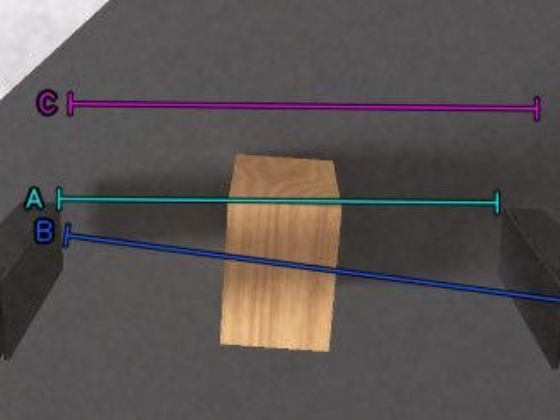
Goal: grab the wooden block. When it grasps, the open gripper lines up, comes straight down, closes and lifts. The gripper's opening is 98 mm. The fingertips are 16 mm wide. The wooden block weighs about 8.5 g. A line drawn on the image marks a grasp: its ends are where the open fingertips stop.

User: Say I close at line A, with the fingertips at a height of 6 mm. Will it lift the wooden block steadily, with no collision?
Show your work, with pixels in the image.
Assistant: Open fingertips: [59, 198] and [497, 202]
Way in: clear.
The fingers overlap it by 13 mm from their tips.
Width at the pads: 22 mm
Once gripped, the pads press on it head-on.
Weight: about 8.5 g
Center of mass: [279, 246], 11 mm horizontally from the middle of where it's gripped
The pads can hold that.
Answer: Yes.
